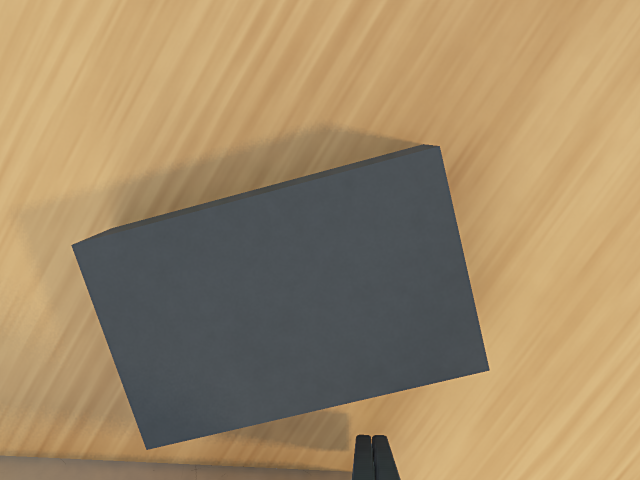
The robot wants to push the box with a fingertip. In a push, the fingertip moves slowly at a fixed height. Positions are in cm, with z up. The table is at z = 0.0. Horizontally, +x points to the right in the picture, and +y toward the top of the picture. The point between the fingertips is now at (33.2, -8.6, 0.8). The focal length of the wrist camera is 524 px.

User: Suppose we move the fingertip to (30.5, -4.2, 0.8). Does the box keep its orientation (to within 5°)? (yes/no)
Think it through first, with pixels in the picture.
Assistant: The push goes from (371, 454) to (265, 294).
In the picture, it goes mostly up.
The center of mass is at (287, 294).
The push's line passes left of the center of mass.
Pushing up, left of the center of mass, turns it clockwise.
Answer: no

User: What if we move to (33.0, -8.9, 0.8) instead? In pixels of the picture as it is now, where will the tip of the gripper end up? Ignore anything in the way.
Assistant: (362, 463)

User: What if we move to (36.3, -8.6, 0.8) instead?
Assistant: (492, 457)

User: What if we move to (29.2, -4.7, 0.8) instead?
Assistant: (213, 312)
